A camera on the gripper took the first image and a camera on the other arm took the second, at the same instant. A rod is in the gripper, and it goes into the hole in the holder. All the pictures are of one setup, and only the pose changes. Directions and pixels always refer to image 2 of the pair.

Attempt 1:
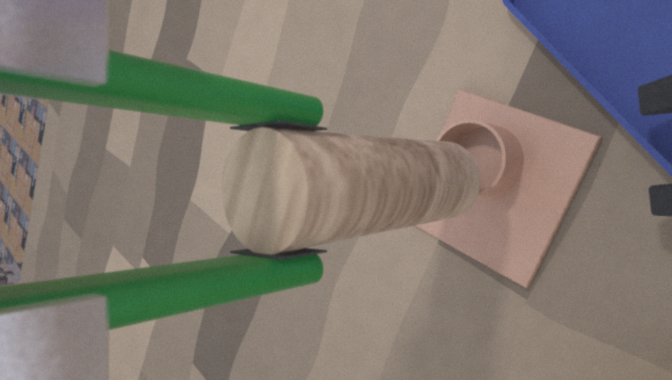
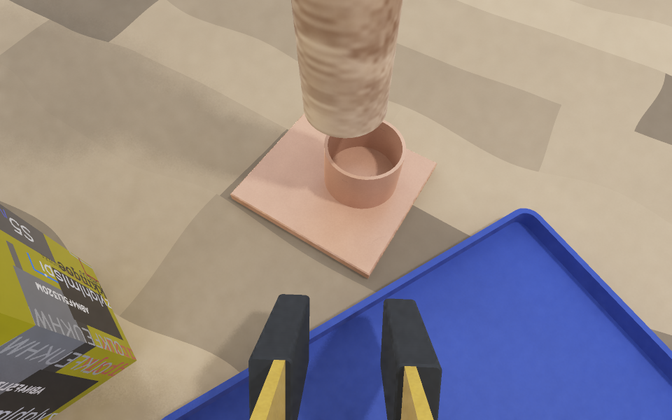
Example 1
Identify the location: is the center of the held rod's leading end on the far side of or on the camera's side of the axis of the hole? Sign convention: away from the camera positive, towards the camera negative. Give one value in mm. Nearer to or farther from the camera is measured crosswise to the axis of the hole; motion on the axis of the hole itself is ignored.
1.0
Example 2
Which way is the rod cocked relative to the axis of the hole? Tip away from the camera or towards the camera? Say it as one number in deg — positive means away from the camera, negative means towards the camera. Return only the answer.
0
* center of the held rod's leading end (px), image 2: [345, 106]
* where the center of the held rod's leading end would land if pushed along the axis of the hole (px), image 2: [343, 141]
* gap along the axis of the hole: 20.6 mm

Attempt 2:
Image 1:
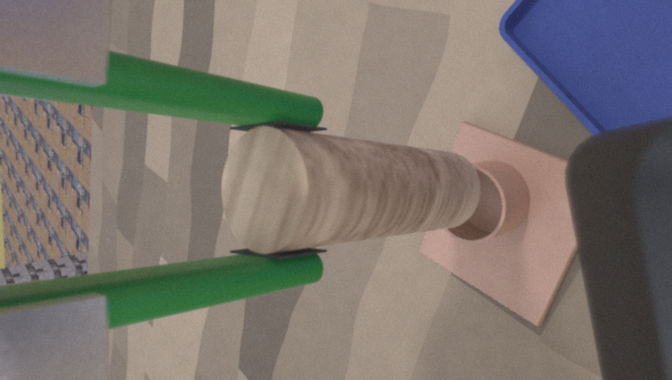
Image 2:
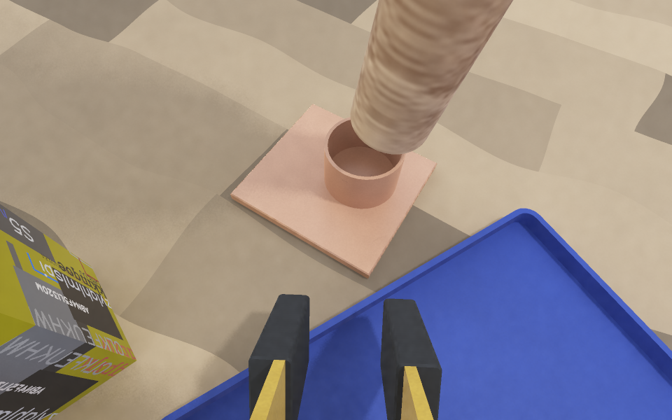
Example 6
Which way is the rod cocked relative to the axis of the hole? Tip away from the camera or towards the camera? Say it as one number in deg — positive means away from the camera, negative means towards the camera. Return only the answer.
6
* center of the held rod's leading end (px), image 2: [390, 118]
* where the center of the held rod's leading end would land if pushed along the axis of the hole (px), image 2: [384, 146]
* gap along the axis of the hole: 16.7 mm
